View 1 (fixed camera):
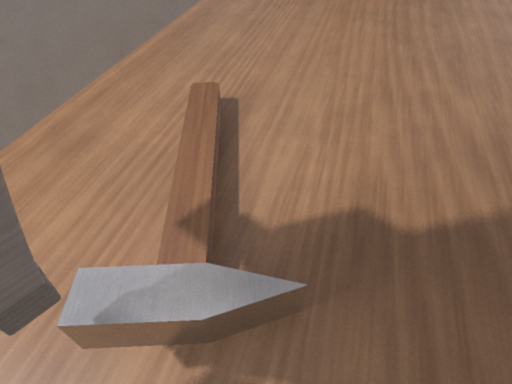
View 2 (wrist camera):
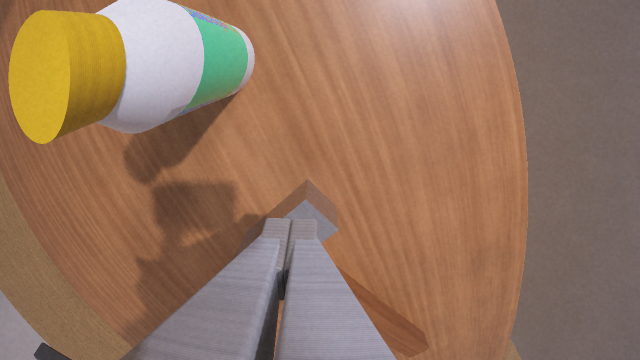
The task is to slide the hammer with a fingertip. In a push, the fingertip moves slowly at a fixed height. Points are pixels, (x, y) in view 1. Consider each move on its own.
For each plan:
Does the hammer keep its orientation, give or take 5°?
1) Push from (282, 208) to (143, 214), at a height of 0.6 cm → No.
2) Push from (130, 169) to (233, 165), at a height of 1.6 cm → No.
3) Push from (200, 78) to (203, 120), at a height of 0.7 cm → Yes.
